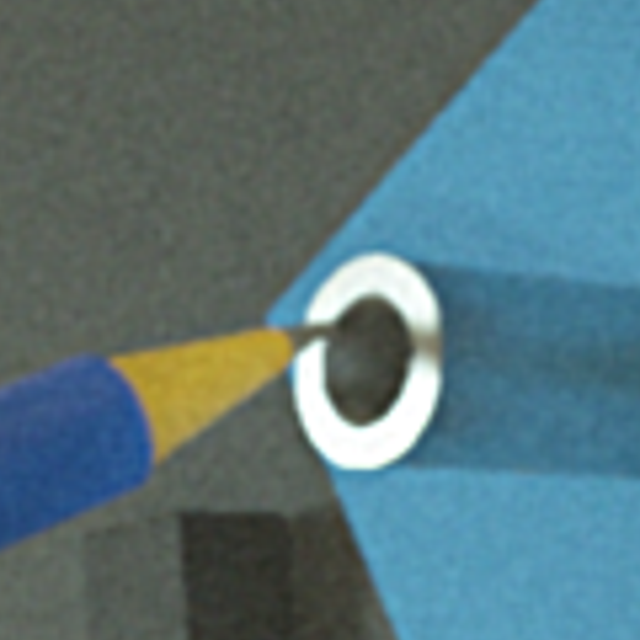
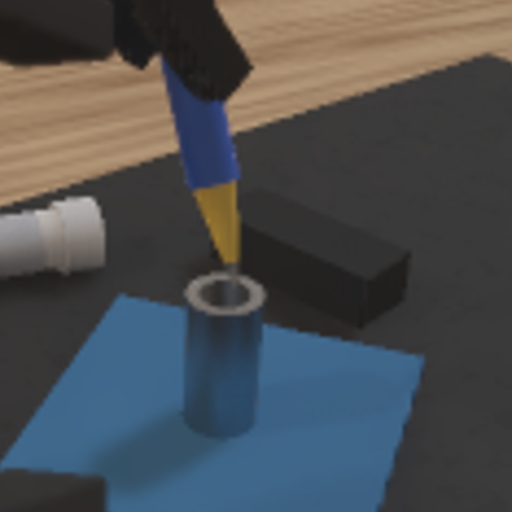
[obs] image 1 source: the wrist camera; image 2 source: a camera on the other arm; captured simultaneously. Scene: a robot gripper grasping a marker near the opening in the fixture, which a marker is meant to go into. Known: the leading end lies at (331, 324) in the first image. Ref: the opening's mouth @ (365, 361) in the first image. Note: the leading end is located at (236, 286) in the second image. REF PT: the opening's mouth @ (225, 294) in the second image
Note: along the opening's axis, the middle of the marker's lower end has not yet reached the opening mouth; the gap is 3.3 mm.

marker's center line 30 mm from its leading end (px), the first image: (54, 445)
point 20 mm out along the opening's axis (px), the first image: (175, 346)
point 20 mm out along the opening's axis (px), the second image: (228, 218)
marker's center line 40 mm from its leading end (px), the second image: (199, 115)
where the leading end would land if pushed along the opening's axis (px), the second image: (236, 298)
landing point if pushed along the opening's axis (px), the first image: (361, 327)
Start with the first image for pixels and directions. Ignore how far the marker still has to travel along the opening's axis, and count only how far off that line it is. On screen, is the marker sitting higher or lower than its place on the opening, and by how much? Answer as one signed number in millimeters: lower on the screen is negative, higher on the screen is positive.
+2.9 mm
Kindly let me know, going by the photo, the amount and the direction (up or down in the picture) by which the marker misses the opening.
Up, 2.9 mm
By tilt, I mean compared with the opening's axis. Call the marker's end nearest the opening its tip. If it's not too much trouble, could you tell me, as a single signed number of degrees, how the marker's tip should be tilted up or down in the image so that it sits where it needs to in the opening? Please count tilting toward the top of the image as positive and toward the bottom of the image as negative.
-23°
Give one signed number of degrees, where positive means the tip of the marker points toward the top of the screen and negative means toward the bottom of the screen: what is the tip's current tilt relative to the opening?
23
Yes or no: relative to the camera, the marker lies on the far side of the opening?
Yes
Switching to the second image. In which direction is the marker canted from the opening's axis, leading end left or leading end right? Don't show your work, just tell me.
right
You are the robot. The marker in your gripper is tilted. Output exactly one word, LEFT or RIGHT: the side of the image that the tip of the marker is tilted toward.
RIGHT
